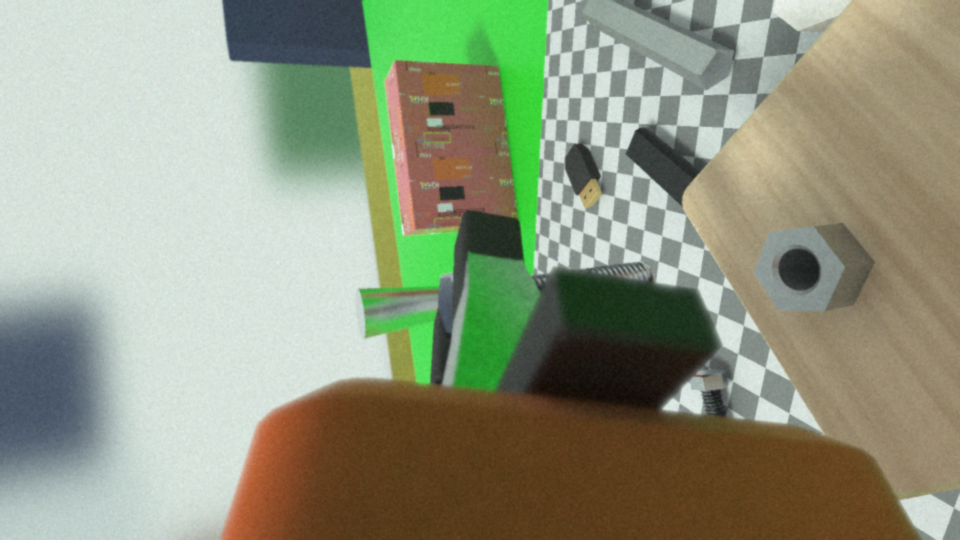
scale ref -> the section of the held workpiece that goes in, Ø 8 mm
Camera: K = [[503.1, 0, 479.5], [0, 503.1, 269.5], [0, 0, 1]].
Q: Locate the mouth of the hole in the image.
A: (795, 270)
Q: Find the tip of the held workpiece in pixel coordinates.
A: (642, 277)
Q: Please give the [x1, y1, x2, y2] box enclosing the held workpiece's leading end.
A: [631, 261, 654, 293]
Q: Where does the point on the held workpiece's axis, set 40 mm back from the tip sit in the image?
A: (488, 299)
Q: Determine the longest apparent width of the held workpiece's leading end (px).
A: 33 px
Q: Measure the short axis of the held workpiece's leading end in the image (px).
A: 23 px
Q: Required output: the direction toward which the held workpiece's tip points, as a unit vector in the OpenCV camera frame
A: [0.91, -0.10, 0.40]
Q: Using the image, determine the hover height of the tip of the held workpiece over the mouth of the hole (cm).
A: 2.81 cm
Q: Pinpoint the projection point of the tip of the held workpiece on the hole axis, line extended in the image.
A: (701, 284)
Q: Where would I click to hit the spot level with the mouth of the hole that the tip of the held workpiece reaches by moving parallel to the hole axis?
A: (730, 265)
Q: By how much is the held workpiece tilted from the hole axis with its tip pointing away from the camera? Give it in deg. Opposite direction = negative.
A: 1
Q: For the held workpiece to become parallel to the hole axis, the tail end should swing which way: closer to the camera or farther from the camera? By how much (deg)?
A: Farther, 1 degree
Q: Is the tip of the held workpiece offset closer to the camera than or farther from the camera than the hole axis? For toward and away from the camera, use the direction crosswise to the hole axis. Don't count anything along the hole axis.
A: Farther
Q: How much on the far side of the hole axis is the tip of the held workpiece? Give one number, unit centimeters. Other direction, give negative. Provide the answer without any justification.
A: 1.69
